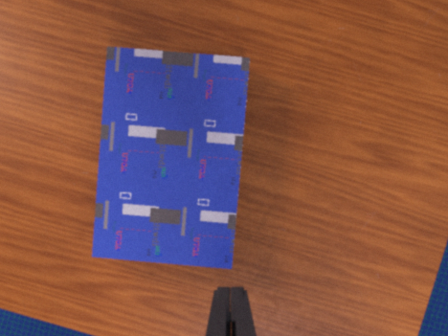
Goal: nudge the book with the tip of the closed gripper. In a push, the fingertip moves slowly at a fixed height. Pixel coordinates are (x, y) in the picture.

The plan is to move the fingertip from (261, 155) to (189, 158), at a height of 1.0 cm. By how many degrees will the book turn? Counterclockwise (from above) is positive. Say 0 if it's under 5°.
0
